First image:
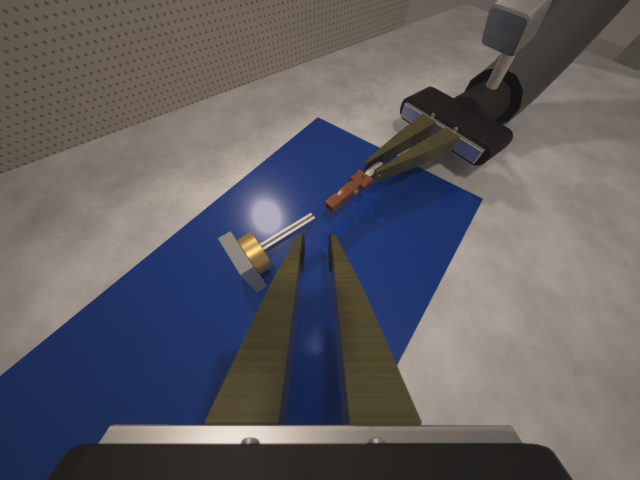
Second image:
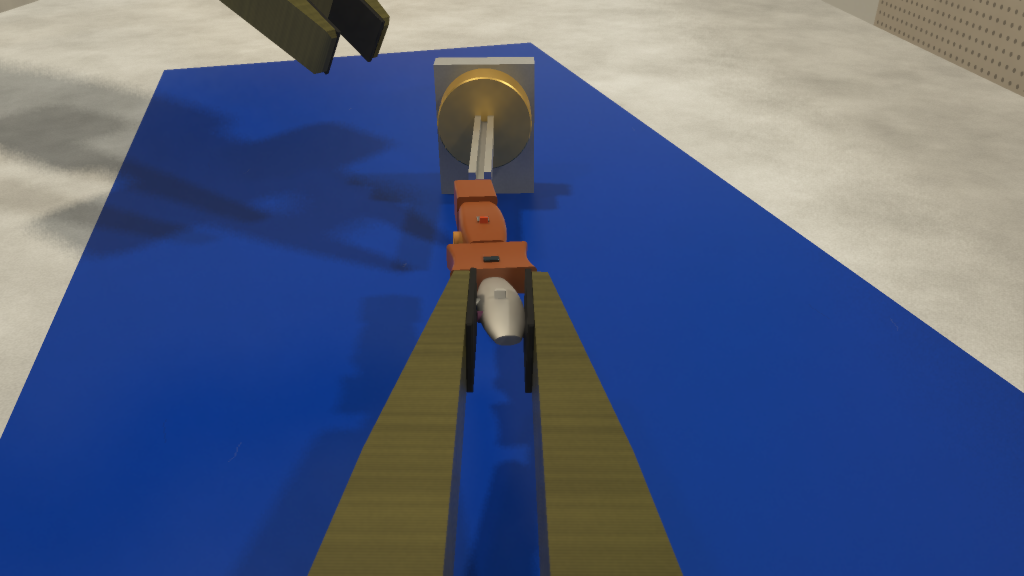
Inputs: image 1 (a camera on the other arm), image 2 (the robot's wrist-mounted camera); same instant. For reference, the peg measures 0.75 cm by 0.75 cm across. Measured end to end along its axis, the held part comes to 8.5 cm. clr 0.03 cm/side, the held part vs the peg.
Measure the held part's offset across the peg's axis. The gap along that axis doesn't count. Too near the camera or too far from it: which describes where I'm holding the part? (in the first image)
Too near the camera.
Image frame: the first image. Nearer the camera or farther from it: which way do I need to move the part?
Farther from it.
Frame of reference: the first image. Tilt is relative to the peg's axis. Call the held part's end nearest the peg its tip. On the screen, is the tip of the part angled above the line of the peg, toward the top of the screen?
No
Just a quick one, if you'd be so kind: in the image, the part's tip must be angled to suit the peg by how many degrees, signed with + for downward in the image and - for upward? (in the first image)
-8°
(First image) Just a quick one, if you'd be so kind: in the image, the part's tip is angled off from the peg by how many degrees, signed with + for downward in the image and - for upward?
+8°
